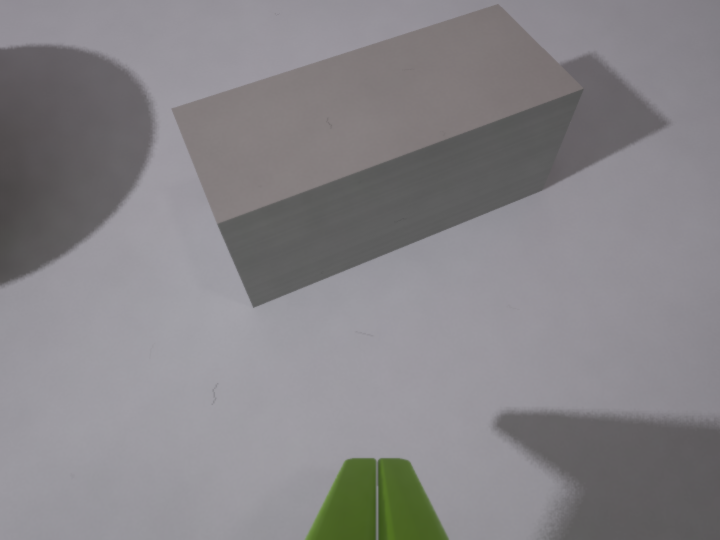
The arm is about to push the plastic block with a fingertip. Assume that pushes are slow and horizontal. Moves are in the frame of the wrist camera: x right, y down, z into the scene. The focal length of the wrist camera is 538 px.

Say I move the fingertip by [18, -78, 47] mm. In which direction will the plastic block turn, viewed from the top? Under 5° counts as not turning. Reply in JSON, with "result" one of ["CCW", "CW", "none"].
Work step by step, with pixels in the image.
The push goes from [377, 465] to [434, 130].
In the image, it goes mostly up.
The center of mass is at [377, 154]. Projected to the push's height, it's at [377, 123].
The push's line passes right of the center of mass.
Pushing up, right of the center of mass, turns it counterclockwise.
Answer: {"result": "CCW"}

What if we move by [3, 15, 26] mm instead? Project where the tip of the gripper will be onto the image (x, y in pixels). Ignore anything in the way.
[384, 488]

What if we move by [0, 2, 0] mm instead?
[377, 475]
